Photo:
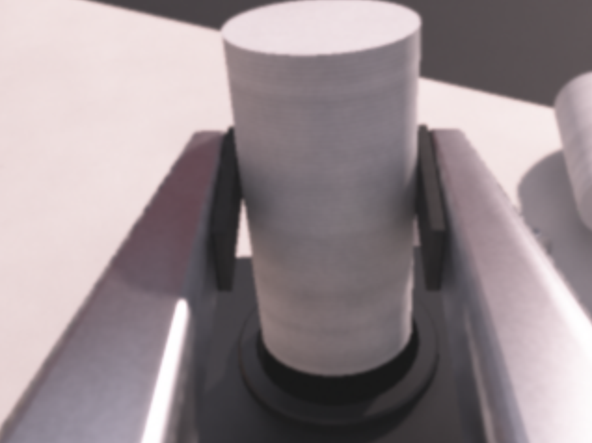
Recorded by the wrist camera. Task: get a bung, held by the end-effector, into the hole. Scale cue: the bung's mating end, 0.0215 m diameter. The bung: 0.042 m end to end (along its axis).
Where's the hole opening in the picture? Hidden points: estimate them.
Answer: (337, 338)
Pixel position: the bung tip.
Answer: (336, 327)
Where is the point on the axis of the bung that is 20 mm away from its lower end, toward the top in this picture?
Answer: (329, 194)
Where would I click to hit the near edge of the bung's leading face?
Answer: (340, 374)
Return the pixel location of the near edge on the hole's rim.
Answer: (342, 405)
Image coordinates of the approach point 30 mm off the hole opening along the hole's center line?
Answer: (322, 160)
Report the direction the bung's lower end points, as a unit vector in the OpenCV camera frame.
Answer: [0.06, 0.92, 0.40]
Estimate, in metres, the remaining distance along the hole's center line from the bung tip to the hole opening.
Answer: 0.0021 m
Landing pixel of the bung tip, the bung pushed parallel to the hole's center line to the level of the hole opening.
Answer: (337, 338)
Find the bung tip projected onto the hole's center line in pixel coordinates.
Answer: (336, 327)
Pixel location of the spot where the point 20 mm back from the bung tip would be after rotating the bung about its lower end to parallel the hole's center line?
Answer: (326, 212)
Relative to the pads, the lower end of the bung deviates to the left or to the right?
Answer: right
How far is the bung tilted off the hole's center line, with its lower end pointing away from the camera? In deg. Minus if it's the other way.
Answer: -11
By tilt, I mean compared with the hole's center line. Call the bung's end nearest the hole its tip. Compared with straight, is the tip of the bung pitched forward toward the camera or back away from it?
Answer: The tip is pitched forward toward the camera.
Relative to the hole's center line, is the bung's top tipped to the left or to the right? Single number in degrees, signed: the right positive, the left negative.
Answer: +1
